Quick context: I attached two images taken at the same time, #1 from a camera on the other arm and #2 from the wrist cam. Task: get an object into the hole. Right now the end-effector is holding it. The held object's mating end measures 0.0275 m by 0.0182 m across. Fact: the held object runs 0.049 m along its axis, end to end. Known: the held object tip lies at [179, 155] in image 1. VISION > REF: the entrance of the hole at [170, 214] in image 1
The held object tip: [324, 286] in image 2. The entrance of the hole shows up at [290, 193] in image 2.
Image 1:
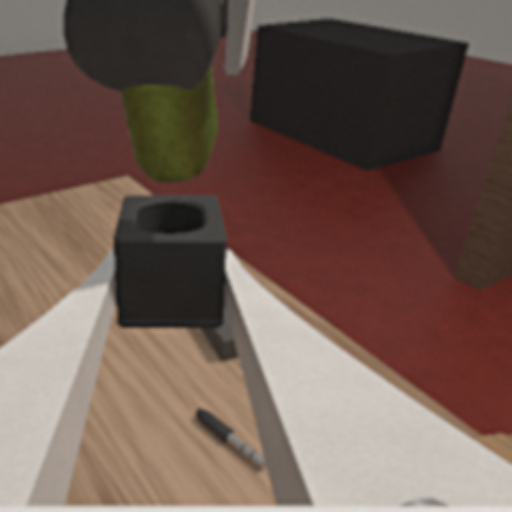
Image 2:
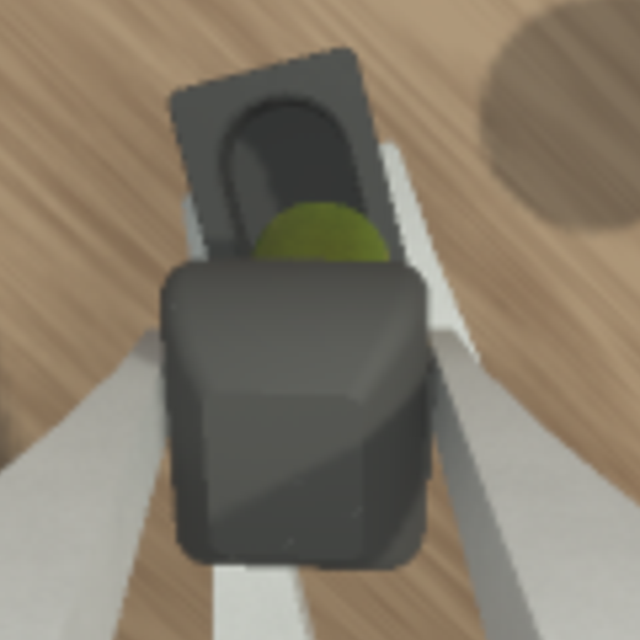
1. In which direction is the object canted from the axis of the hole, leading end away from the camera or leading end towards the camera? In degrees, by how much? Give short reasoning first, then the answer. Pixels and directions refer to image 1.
If it were straight, the object would be seen about 77° from end-on
It's seen about 58° from end-on
Its rear end leans 77 - 58 = 19° towards the camera, so its leading end points away from the camera
Final answer: Away, 19 degrees
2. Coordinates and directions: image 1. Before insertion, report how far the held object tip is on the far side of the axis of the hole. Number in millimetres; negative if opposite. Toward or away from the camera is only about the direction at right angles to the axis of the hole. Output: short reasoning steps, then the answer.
Leading end at [179, 155], hole at [170, 214]
Gap along the axis ≈ 20.2 mm
Pushed straight in, it lands at [178, 231]
Its miss has a component of 17.2 px towards the camera
Scale that way ≈ 1.28 px/mm
Offset = 17.2 / 1.28 = 13.4 mm
Final answer: -13.4
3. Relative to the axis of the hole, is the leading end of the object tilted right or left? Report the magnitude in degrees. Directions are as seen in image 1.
Right, 8 degrees
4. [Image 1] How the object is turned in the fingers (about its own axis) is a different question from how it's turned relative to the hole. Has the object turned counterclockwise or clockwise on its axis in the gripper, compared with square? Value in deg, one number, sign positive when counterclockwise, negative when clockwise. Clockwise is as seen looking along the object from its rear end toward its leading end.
2
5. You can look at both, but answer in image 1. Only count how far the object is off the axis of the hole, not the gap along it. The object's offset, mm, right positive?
2.4 mm
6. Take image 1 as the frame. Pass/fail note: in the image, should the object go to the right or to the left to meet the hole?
To the left
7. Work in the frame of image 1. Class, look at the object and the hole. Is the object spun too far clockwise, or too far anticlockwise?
clockwise
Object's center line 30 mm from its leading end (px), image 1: [160, 34]
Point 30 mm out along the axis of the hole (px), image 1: [170, 106]
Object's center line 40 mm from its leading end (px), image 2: [293, 435]
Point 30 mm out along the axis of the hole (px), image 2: [279, 194]
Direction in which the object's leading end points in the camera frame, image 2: [0.09, -0.41, 0.91]
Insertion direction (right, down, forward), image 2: [0.03, -0.07, 1.00]
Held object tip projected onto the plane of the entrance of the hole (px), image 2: [327, 277]
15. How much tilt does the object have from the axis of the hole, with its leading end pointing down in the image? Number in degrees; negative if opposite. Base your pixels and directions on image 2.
-20
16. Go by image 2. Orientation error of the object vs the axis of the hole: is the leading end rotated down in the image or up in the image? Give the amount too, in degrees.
Up, 20 degrees
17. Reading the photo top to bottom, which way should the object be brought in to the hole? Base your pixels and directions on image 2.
Toward the top
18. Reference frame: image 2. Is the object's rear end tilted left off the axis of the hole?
Yes
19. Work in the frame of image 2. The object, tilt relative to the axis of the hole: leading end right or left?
Right
